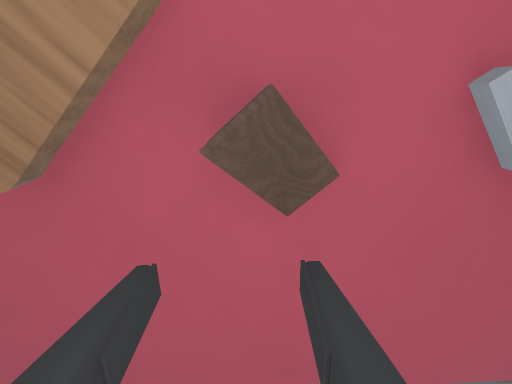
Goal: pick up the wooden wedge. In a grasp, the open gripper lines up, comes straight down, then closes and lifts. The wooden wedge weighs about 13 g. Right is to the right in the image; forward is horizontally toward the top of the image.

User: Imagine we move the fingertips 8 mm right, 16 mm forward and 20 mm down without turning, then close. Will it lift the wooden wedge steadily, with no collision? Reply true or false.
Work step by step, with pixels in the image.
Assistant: Open fingertips: (192, 211) and (315, 207)
Their height above the table: 11 mm
Way in: clear.
The fingers overlap it by 3 mm from their tips.
They meet a corner or a slope.
That's too steep for friction to hold.
Answer: false
